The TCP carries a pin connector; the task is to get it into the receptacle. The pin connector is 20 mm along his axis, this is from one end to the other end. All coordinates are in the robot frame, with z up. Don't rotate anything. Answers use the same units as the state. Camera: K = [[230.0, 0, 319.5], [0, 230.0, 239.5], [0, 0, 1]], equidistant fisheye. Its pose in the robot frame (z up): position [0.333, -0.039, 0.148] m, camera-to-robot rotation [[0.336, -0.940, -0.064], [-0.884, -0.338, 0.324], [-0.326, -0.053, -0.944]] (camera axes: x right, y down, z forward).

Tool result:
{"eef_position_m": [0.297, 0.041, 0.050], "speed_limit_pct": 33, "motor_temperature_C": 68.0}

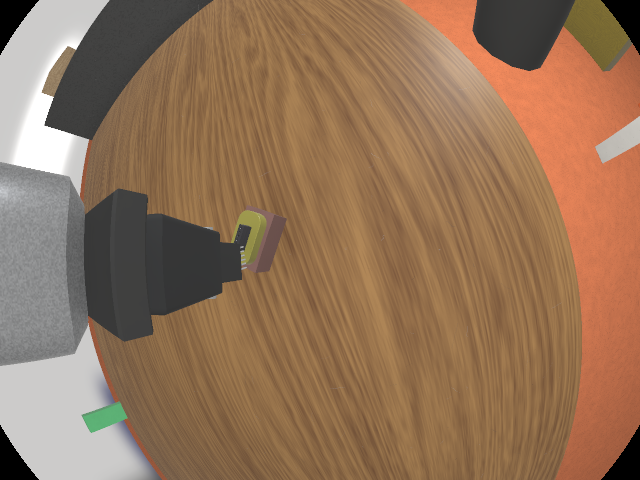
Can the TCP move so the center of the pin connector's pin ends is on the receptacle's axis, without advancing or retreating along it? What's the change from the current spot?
[0.009, 0.010, 0.000]
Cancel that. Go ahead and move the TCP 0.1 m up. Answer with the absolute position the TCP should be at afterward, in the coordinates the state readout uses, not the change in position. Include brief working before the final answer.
Now at [0.297, 0.041, 0.050]
Move by [0.000, 0.000, 0.100]
x: 0.297 + 0.000 = 0.297
y: 0.041 + 0.000 = 0.041
z: 0.050 + 0.100 = 0.150
Final answer: [0.297, 0.041, 0.150]
